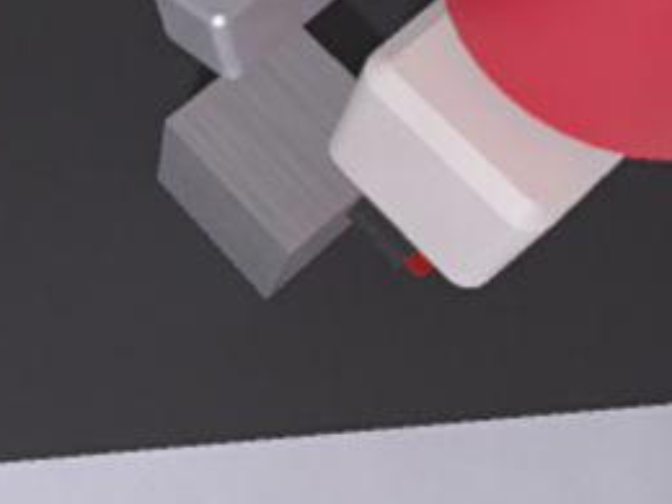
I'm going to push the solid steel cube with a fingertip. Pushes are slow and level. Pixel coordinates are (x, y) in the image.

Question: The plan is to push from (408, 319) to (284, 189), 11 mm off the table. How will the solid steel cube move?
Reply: It slides along with almost no turn.
